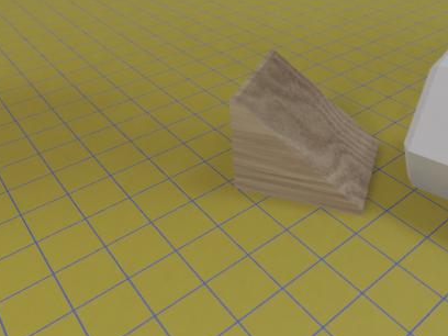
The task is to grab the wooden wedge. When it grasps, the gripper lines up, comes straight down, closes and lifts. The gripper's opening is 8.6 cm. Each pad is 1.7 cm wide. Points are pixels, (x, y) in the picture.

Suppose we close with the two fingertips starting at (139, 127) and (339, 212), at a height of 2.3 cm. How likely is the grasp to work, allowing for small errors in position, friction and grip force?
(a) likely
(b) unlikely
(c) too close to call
b
